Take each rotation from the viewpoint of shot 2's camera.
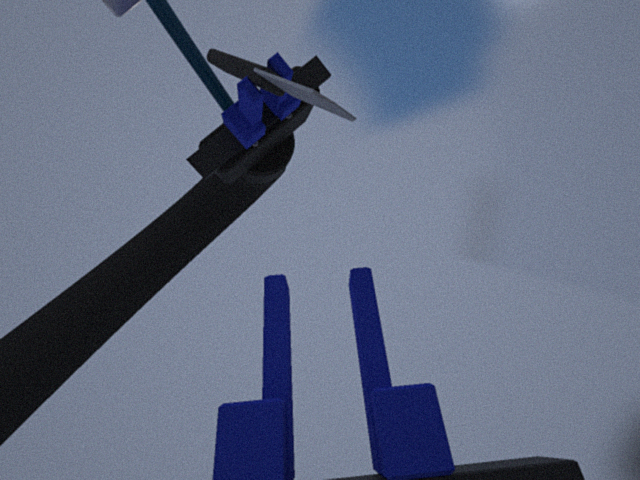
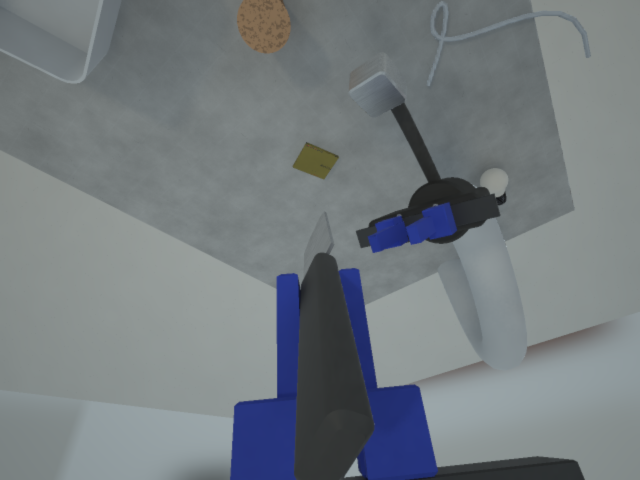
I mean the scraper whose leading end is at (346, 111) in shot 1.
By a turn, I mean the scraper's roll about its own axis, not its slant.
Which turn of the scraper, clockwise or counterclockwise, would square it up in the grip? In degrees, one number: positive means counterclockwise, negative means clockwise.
+29

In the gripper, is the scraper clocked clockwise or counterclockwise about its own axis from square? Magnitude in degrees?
clockwise, 29 deg
